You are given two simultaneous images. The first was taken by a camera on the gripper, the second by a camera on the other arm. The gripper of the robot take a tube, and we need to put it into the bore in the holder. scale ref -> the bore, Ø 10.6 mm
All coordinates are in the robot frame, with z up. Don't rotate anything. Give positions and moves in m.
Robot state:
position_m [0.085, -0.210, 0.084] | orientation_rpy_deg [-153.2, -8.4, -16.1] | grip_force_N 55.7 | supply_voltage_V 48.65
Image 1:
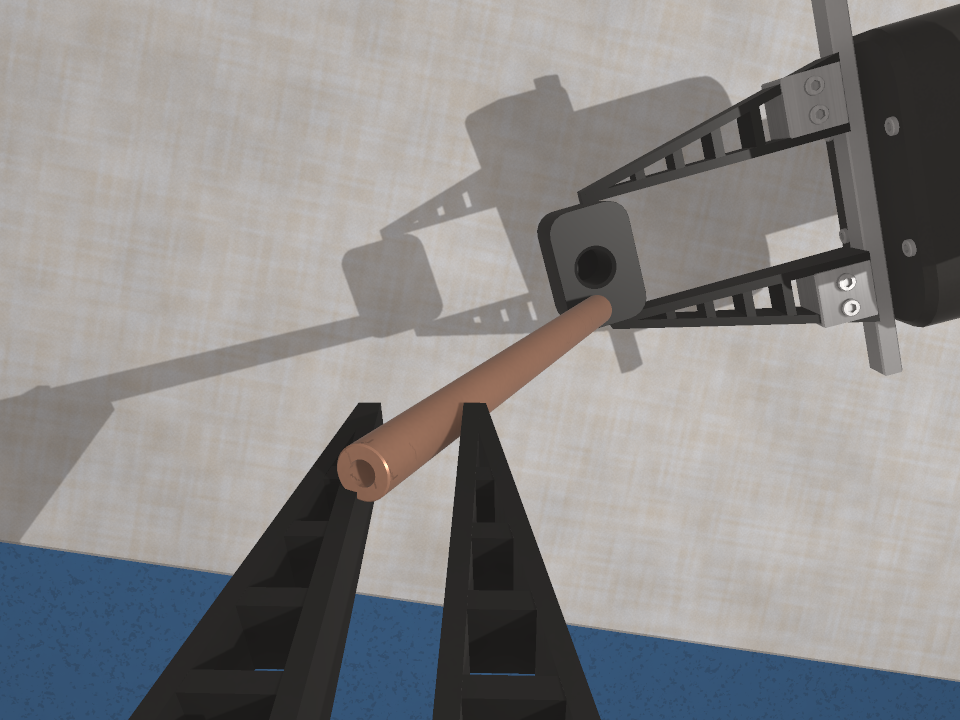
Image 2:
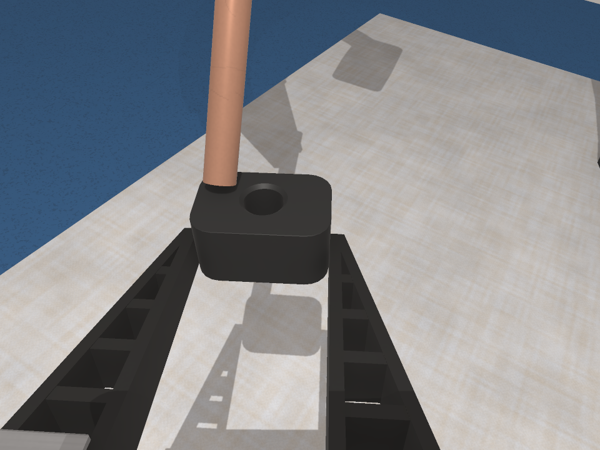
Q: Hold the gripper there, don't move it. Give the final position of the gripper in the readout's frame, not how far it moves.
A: [0.085, -0.210, 0.084]
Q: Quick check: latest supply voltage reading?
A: 48.65 V
